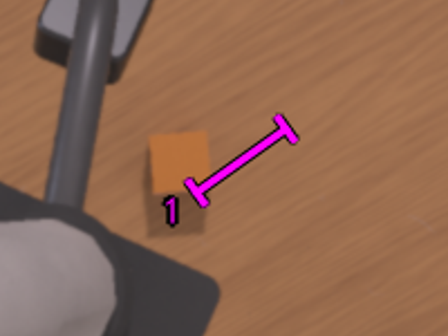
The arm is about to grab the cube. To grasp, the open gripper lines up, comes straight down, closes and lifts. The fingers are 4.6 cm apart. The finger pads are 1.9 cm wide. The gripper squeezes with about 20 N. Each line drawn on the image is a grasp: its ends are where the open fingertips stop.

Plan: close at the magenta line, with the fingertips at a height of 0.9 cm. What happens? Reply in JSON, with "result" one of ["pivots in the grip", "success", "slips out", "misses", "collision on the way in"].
{"result": "collision on the way in"}
